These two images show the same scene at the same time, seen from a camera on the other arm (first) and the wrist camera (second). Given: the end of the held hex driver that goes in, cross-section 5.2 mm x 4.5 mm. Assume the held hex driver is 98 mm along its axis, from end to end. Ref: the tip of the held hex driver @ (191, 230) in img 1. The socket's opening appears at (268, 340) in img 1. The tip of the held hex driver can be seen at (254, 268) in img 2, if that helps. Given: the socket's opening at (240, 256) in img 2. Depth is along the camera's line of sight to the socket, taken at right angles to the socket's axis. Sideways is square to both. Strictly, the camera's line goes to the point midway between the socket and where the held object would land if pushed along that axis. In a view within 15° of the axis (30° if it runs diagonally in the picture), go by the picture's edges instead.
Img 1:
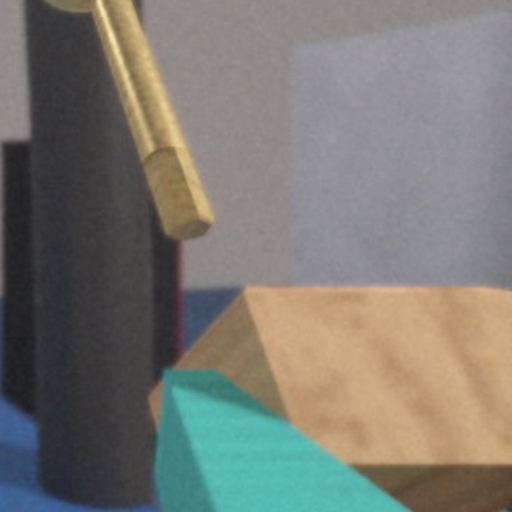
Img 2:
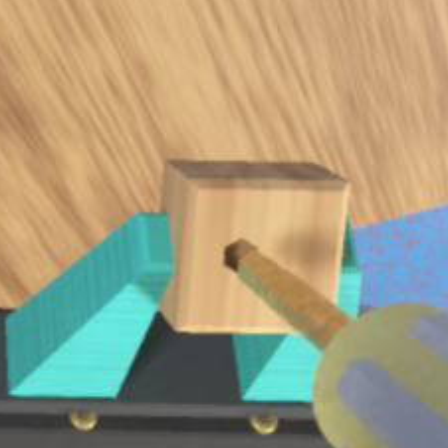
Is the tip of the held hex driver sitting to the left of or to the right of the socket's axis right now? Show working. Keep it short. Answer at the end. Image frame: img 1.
Leading end at (191, 230), socket at (268, 340)
Gap along the axis ≈ 14.3 mm
Pushed straight in, it lands at (231, 350)
Its miss has a component of 38.1 px to the left
Scale that way ≈ 11.14 px/mm
Offset = 38.1 / 11.14 = 3.4 mm
=> left

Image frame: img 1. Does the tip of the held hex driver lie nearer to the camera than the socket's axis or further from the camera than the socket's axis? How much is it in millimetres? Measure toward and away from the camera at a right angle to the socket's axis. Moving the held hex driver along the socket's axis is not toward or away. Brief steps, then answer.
Img 1: leading end at (191, 230), socket at (268, 340)
Img 2: leading end at (254, 268), socket at (240, 256)
Let g be the gap along the axis, d the offset away from img 1's camera, and s the offset to the right in img 1
s ≈ -3.4 mm
In img 1 it looks 13.1 mm out along the axis: 0.93 g - 0.37 d - 0.01 s = 13.1
In img 2 it looks 0.0 mm across the axis (down is positive): -0.99 d - 0.15 s = 0.0
Solving: g = 14.3 mm, d = 0.5 mm
=> further, 0.5 mm

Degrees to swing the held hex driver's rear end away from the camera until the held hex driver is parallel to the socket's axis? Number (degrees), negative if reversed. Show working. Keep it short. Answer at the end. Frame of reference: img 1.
Leading end at (191, 230)
30 mm back along its center line: (123, 41)
If it were straight, that would be at (125, 38)
The difference has a component of 2.7 px further from the camera
At about 5.02 px/mm, that's 2.7 / 5.02 = 0.5 mm
Its rear end leans asin(0.5 / 30) = 1° that way, so its leading end points nearer to the camera
=> -1
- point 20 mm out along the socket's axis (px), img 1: (207, 177)
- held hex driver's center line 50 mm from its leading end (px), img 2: (422, 404)
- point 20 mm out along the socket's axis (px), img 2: (286, 296)
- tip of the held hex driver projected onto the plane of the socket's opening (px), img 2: (223, 241)
